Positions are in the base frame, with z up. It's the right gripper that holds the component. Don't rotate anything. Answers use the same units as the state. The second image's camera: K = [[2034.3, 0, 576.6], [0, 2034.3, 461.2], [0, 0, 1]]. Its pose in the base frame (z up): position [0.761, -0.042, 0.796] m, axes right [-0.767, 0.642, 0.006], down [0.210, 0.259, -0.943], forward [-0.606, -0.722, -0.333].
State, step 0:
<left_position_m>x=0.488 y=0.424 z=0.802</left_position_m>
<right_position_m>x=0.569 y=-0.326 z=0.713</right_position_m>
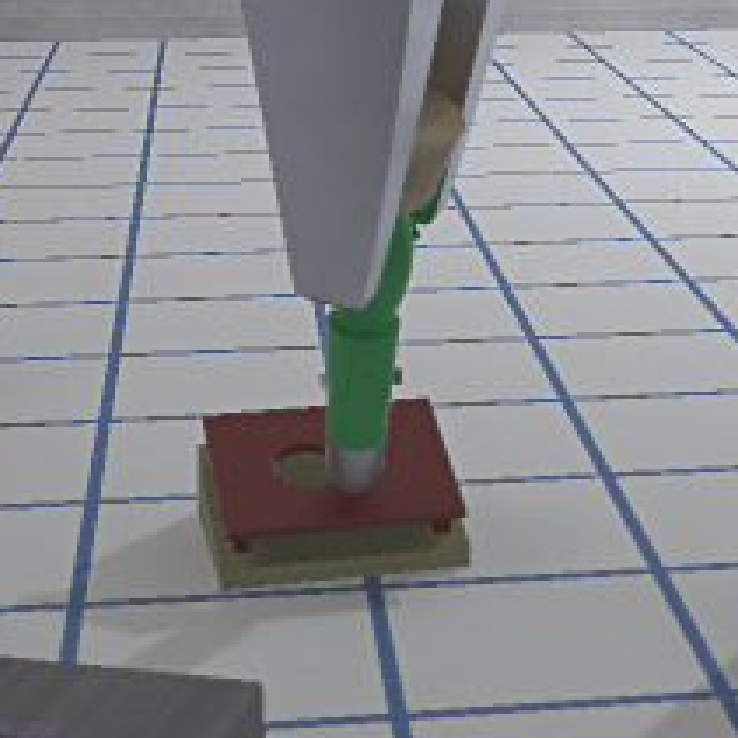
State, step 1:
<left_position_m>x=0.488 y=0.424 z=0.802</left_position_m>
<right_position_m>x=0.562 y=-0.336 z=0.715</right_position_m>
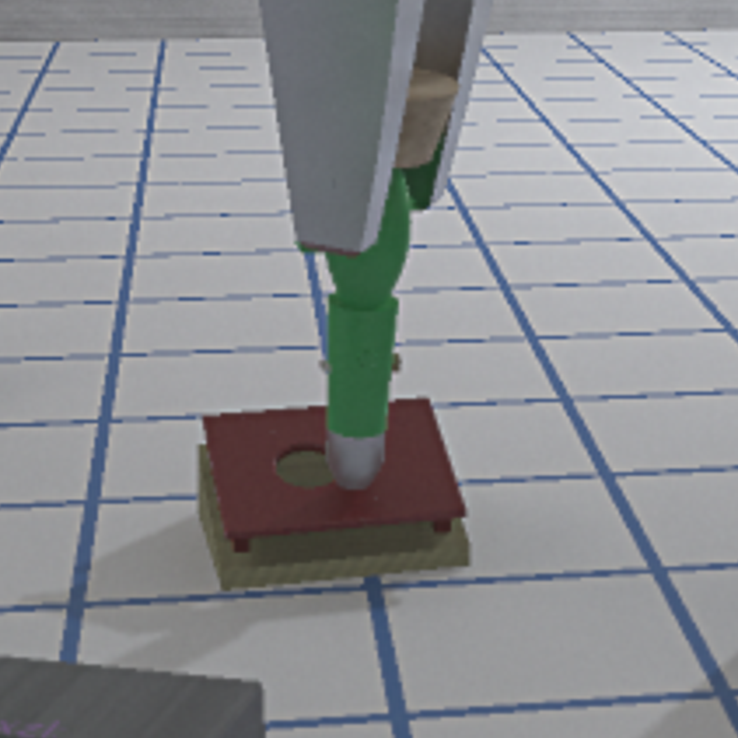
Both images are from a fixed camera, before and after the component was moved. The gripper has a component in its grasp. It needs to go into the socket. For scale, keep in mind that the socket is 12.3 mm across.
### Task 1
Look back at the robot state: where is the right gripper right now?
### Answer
x=0.562 y=-0.336 z=0.715
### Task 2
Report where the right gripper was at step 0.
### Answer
x=0.569 y=-0.326 z=0.713
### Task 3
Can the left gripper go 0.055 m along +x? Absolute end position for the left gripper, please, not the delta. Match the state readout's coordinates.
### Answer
x=0.543 y=0.424 z=0.802
